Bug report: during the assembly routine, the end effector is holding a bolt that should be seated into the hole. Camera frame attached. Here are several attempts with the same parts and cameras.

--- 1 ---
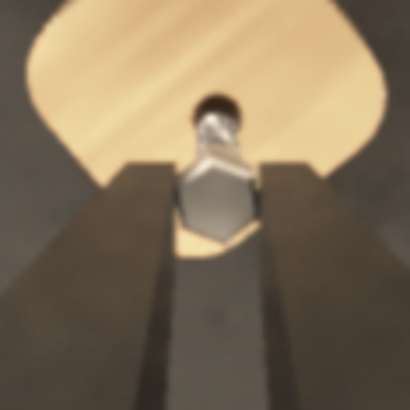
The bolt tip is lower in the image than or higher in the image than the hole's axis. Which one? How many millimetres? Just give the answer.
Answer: 0 mm
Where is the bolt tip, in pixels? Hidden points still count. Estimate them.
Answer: (217, 134)

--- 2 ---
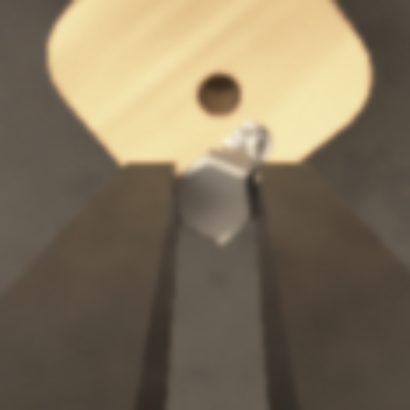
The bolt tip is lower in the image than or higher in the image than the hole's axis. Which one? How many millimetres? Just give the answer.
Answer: 0 mm
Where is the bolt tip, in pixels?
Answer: (253, 141)

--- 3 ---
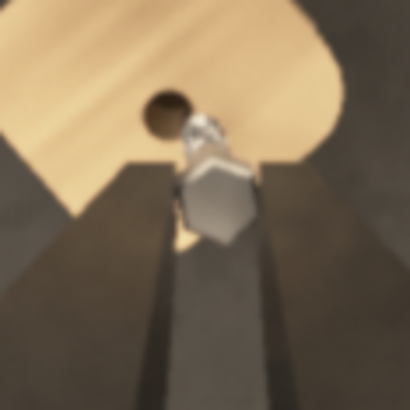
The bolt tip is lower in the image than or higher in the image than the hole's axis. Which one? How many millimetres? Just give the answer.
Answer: Lower, 2 mm
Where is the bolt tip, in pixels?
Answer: (202, 135)

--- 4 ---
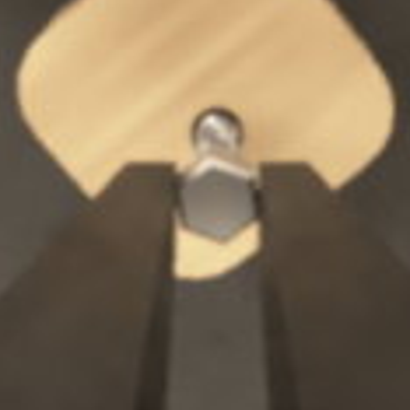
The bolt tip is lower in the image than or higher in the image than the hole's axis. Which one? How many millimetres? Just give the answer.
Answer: 0 mm
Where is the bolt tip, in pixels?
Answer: (217, 134)

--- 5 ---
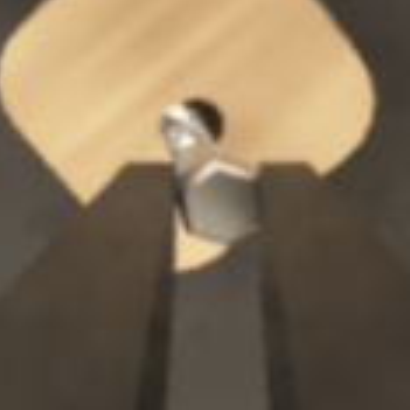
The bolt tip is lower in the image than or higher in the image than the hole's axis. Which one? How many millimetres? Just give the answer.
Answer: 0 mm
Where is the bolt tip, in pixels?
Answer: (179, 125)

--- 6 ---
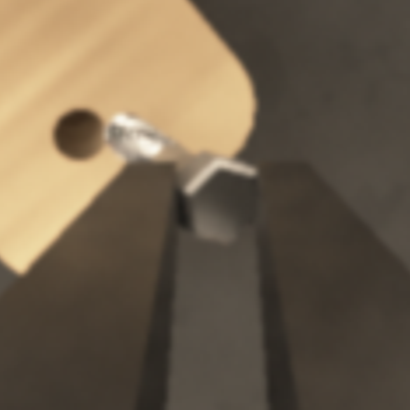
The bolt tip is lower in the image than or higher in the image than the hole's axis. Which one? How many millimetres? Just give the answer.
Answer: 0 mm
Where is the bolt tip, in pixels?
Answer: (124, 133)
